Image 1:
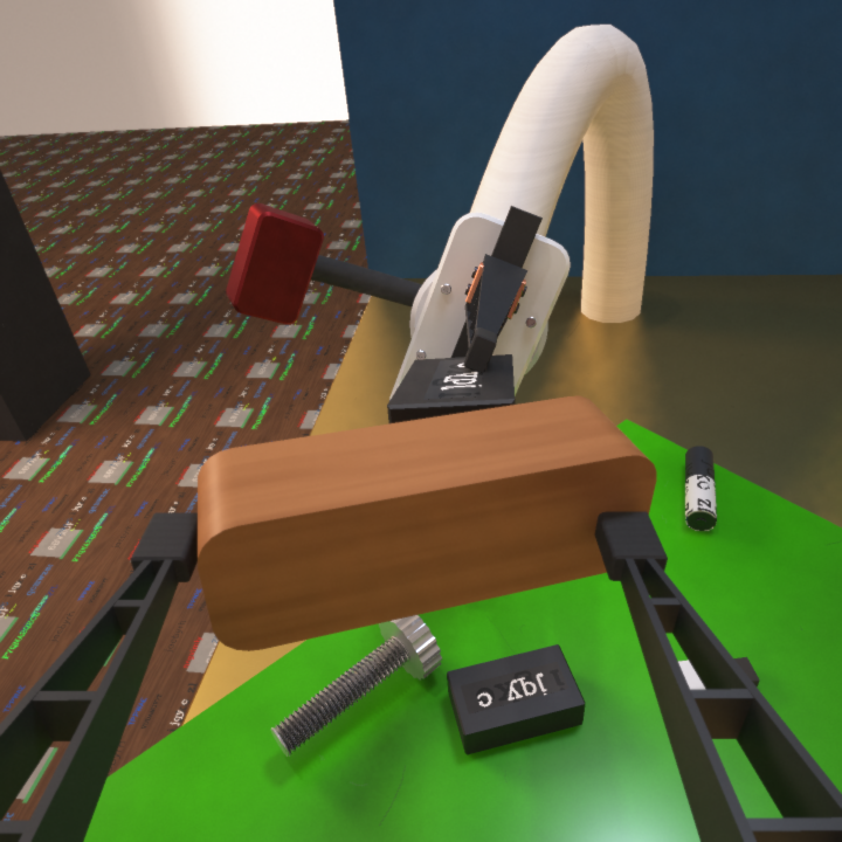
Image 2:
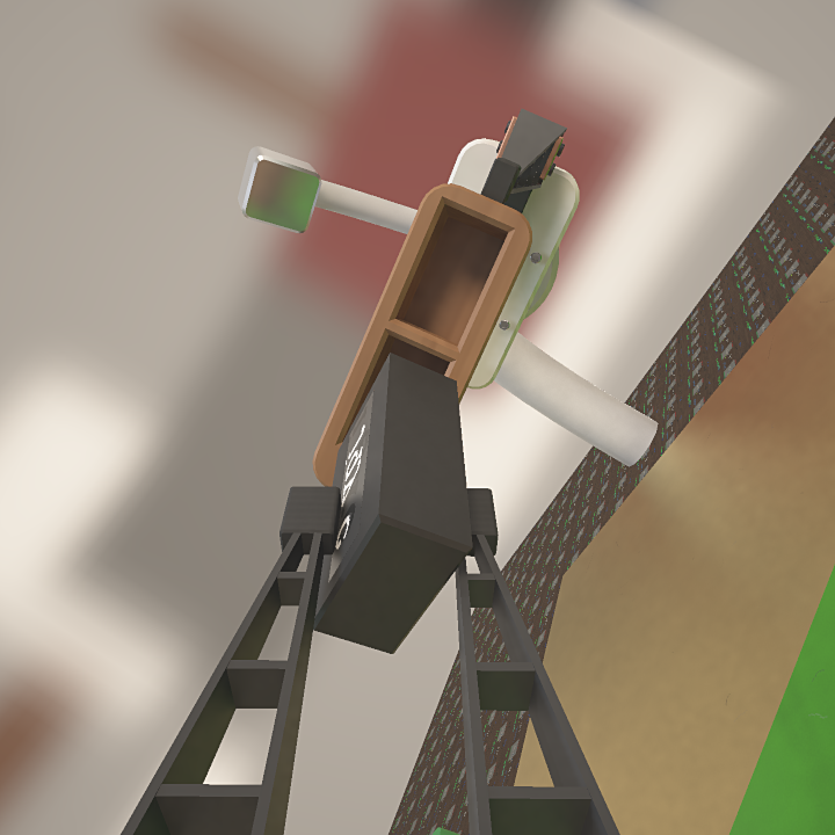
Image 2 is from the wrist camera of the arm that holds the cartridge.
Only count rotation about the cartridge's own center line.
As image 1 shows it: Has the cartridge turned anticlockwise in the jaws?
yes
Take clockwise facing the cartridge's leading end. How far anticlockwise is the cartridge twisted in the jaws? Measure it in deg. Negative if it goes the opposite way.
25
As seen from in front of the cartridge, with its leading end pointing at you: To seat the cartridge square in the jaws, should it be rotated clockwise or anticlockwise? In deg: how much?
clockwise, 25°
